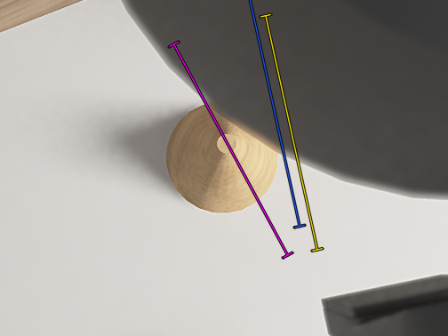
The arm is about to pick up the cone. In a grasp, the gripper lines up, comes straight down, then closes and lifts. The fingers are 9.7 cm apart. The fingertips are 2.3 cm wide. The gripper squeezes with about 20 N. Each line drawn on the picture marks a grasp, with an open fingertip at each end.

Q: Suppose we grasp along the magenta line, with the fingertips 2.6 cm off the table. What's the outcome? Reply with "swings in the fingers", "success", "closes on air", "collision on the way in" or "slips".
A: success
